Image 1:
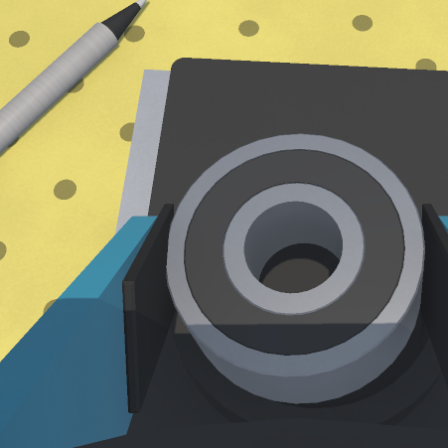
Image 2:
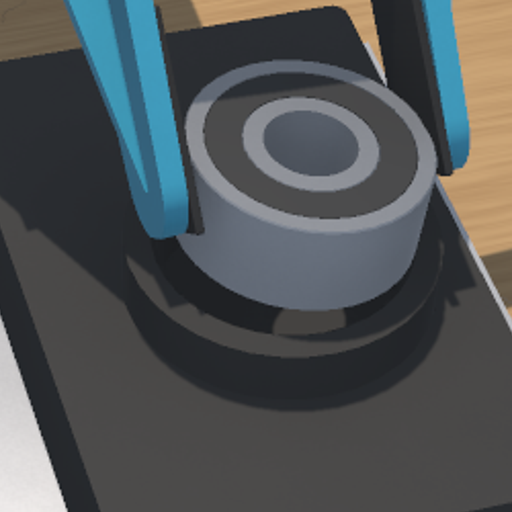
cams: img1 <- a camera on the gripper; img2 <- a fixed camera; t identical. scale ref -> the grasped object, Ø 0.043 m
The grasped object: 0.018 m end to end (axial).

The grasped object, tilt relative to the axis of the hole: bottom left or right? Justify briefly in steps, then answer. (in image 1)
Bottom at (302, 284)
10 mm back along its center line: (297, 264)
If it were straight, that would be at (303, 263)
The difference has a component of 5.4 px left
At about 5.81 px/mm, that's 5.4 / 5.81 = 0.9 mm
Its top leans asin(0.9 / 10) = 5° that way, so its bottom points right
Answer: right

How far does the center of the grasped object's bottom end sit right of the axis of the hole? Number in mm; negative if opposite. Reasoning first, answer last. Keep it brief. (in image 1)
Bottom at (302, 284), hole at (315, 283)
Gap along the axis ≈ 2.1 mm
Pushed straight in, it lands at (302, 288)
Its miss has a component of 12.0 px left
Scale that way ≈ 5.42 px/mm
Offset = 12.0 / 5.42 = 2.2 mm
Answer: -2.2

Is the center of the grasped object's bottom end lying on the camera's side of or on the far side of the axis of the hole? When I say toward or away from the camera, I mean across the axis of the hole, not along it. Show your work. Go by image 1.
Image 1: bottom at (302, 284), hole at (315, 283)
Image 2: bottom at (293, 220), hole at (282, 236)
Let g be the gap along the axis, d the offset away from image 1's camera, and s the offset to the right in image 1
s ≈ -2.2 mm
In image 1 it looks -0.4 mm out along the axis: 0.35 g + 0.94 d + 0.02 s = -0.4
In image 2 it looks 2.9 mm out along the axis: 0.7 g - 0.65 d - 0.3 s = 2.9
Solving: g = 2.1 mm, d = -1.2 mm
Answer: camera's side

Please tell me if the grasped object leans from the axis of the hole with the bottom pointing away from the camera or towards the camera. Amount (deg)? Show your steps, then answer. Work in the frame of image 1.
Bottom at (302, 284)
10 mm back along its center line: (297, 264)
If it were straight, that would be at (303, 263)
The difference has a component of 0.4 px towards the camera
At about 5.43 px/mm, that's 0.4 / 5.43 = 0.1 mm
Its top leans asin(0.1 / 10) = 1° that way, so its bottom points away from the camera
Answer: away, 1 degree
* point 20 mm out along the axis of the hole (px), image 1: (317, 239)
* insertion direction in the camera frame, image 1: [0.00, 0.48, 0.88]
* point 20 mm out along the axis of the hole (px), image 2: (291, 153)
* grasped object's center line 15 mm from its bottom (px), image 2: (308, 156)
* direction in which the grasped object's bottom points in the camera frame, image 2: [-0.12, 0.73, 0.68]
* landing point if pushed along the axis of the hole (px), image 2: (292, 229)

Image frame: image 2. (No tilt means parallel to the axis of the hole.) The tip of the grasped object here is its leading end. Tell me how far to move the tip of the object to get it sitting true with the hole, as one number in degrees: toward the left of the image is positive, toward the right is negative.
-5°

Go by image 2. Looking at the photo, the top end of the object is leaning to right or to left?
right
